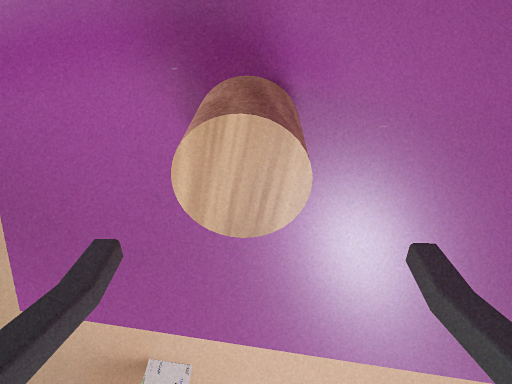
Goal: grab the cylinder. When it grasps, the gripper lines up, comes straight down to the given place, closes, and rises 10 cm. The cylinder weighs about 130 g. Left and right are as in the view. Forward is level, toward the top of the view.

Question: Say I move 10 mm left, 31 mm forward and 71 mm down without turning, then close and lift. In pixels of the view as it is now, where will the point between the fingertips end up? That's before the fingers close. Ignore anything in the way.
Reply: [244, 102]

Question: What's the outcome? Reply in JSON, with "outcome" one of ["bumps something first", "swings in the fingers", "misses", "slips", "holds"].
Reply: {"outcome": "slips"}

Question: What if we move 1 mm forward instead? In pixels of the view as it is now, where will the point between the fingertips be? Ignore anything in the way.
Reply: [263, 249]

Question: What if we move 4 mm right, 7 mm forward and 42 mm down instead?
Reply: [274, 176]
